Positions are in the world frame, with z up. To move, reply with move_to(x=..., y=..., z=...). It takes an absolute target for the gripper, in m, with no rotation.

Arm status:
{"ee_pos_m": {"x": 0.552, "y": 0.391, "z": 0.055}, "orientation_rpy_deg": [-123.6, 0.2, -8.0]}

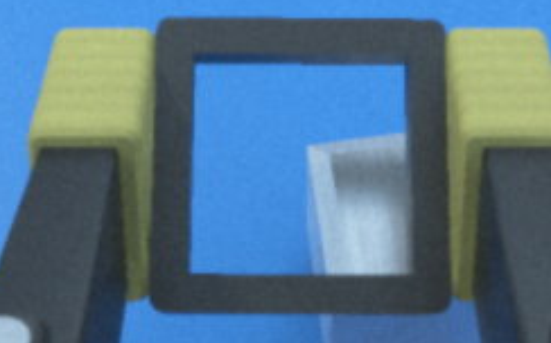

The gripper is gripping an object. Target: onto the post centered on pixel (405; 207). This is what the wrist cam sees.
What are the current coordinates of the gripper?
{"x": 0.552, "y": 0.391, "z": 0.055}
